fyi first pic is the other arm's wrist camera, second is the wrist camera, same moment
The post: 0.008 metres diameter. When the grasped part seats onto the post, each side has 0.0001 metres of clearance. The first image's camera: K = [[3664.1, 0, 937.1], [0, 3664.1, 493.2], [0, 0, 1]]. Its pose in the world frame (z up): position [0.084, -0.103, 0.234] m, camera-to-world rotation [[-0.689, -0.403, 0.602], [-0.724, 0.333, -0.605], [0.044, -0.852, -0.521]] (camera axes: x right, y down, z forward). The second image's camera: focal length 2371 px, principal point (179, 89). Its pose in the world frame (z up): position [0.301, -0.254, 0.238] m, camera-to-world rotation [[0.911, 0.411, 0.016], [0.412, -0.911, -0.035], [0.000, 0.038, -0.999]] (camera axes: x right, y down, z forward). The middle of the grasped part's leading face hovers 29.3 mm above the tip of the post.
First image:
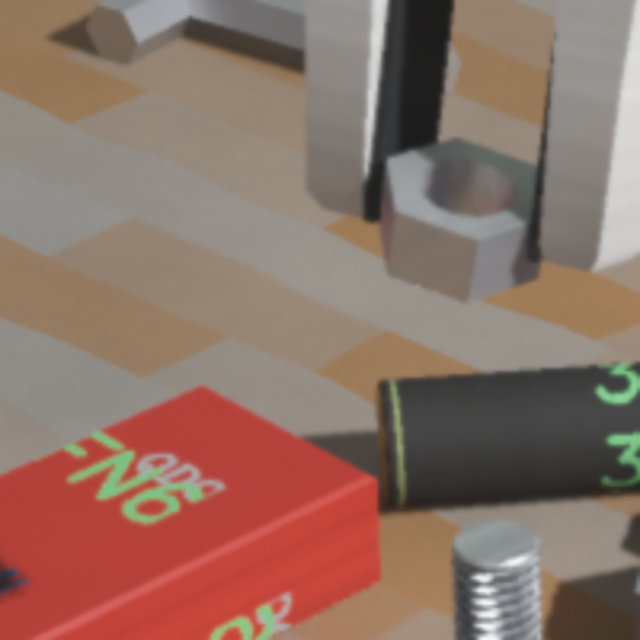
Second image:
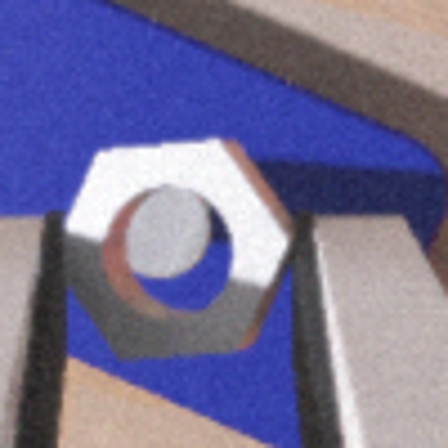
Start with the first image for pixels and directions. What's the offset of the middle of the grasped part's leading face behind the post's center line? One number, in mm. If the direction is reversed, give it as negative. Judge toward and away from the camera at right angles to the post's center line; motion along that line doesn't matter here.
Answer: -0.5
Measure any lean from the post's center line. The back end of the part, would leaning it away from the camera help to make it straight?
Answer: Yes
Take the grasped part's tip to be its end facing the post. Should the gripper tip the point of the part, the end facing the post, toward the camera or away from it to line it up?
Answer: Toward the camera
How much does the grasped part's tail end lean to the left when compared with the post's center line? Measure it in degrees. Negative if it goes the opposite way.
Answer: -8
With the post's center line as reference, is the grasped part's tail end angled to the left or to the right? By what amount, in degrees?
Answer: 8 degrees right
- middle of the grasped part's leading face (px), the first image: (457, 253)
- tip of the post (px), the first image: (495, 541)
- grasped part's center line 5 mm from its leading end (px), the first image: (464, 205)
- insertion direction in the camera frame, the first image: [-0.04, 0.85, 0.52]
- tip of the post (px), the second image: (160, 228)
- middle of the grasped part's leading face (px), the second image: (189, 246)
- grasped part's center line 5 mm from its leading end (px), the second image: (173, 250)
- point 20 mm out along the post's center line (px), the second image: (157, 256)
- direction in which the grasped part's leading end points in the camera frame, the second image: [0.20, 0.02, 0.98]
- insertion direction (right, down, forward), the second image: [0.00, -0.04, 1.00]
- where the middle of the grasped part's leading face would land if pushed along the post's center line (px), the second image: (187, 206)
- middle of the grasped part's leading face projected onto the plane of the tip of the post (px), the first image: (465, 544)
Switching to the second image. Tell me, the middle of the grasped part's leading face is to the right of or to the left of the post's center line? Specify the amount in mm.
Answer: 2.1 mm right
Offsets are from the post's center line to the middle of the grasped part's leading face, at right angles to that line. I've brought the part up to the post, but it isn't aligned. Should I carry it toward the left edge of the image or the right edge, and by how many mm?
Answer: The left edge, 2.1 mm
